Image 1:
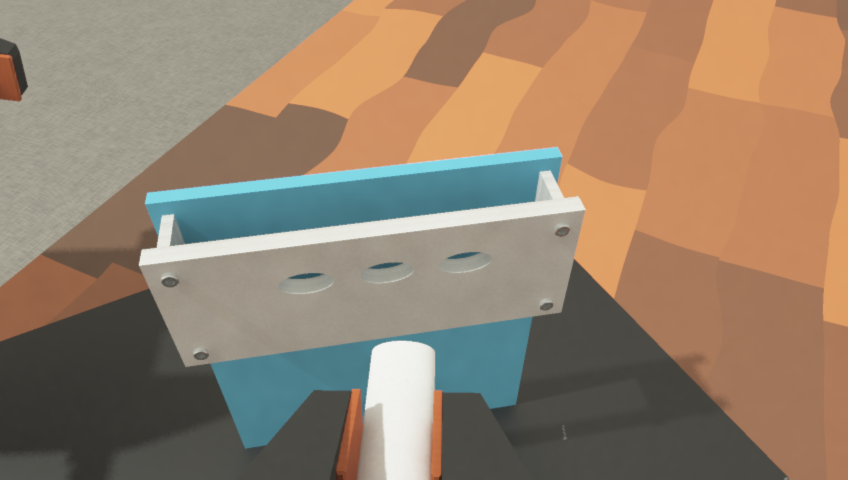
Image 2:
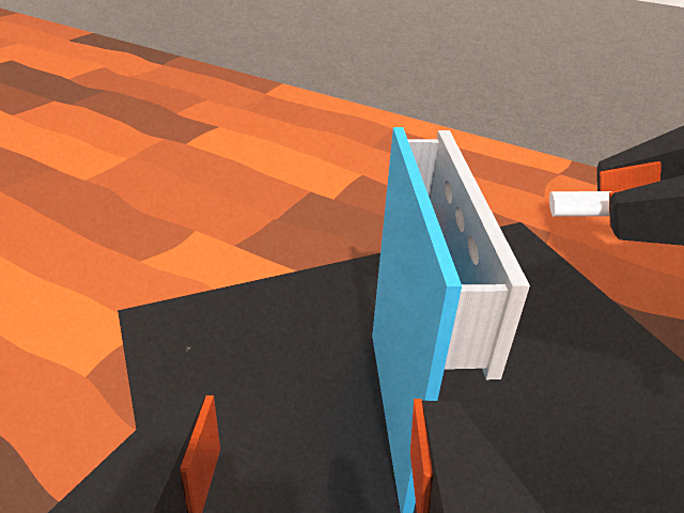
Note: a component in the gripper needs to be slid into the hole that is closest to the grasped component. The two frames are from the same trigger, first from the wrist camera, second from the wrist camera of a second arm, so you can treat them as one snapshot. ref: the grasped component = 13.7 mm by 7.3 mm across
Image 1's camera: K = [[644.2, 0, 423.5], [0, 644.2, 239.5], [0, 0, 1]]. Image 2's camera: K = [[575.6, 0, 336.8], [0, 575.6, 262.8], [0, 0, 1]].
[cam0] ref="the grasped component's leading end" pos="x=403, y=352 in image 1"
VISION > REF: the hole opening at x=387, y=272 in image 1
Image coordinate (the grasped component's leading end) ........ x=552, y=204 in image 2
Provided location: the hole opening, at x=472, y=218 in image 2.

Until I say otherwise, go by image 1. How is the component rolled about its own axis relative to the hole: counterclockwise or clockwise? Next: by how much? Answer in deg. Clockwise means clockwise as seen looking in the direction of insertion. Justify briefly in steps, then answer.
Across its tip, its midline runs from x=372, y=352 to x=434, y=353
Matched to the hole, that would run from x=372, y=352 to x=434, y=353
So it's rolled about 0°
=> 0°
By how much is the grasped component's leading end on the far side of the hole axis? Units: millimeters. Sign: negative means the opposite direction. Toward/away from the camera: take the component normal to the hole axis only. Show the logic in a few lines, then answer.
Image 1: tip at x=403, y=352, hole at x=387, y=272
Image 2: tip at x=552, y=204, hole at x=472, y=218
Let g be the gap along the axis, d the offset away from image 1's camera, and s the offset to the right in image 1
s ≈ 0.3 mm
In image 1 it looks 17.6 mm out along the axis: 0.74 g + 0.67 d = 17.6
In image 2 it looks 29.5 mm out along the axis: 0.95 g - 0.18 d - 0.24 s = 29.5
Solving: g = 29.9 mm, d = -6.7 mm
=> -6.7
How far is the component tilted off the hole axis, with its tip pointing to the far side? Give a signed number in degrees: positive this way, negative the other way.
8
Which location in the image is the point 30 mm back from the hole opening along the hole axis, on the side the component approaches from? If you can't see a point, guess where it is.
x=405, y=371
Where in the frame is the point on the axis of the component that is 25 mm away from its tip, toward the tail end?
x=396, y=453
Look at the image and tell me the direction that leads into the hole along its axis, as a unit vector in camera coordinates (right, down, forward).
[-0.18, -0.69, 0.70]
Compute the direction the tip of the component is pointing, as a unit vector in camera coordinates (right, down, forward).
[0.03, -0.61, 0.79]
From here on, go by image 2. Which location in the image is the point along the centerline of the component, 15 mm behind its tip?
x=593, y=203
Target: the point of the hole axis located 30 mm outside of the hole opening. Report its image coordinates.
x=548, y=218
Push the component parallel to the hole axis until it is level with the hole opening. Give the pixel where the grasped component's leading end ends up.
x=476, y=204
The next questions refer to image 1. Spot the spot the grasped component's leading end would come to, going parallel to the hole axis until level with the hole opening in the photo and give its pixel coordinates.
x=385, y=254
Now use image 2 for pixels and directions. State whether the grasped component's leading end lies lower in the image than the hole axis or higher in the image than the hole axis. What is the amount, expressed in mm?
higher, 5.5 mm
